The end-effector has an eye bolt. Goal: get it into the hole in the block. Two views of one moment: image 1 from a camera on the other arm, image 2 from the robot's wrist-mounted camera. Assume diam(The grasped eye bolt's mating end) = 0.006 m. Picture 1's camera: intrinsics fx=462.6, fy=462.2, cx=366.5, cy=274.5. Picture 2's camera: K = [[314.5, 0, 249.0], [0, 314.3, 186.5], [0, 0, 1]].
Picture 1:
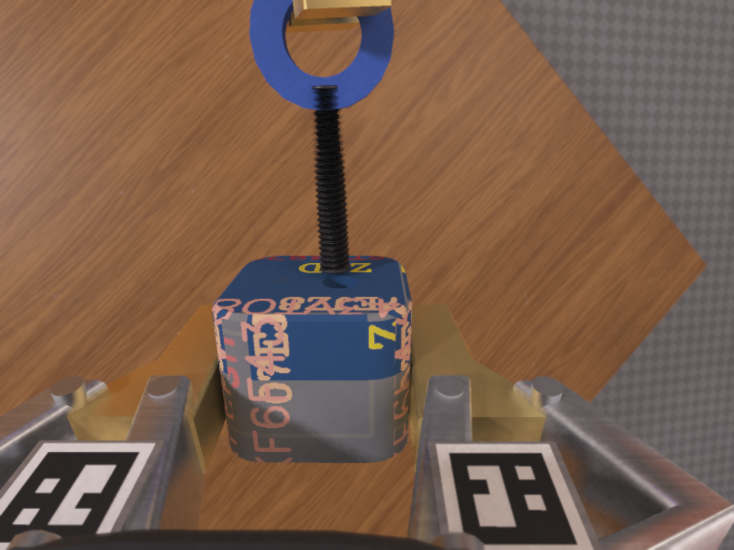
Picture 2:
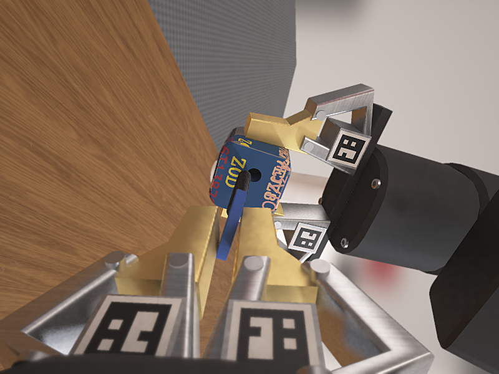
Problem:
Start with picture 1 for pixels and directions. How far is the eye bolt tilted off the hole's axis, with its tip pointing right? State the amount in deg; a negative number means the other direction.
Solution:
1.2

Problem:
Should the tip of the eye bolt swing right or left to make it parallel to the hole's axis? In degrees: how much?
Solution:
Left, 1.2°

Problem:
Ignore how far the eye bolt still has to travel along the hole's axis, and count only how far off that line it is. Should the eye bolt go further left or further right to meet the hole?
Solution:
right

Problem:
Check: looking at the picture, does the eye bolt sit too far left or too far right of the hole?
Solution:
Too far left

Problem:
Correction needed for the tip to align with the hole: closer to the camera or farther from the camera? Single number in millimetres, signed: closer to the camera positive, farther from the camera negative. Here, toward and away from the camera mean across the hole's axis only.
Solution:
4.0

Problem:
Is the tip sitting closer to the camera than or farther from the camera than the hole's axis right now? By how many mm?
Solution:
Farther, 4.0 mm
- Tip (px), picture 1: [335, 269]
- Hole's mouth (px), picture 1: [340, 281]
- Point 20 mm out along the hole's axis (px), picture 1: [337, 174]
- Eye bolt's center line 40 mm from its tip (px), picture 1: [323, 44]
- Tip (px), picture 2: [244, 176]
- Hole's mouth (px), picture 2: [253, 175]
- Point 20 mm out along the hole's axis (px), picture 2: [250, 193]
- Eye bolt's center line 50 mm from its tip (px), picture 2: [226, 238]
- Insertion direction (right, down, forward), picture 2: [0.07, -0.40, 0.91]
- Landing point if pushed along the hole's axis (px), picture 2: [244, 175]
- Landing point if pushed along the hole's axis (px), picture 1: [335, 275]
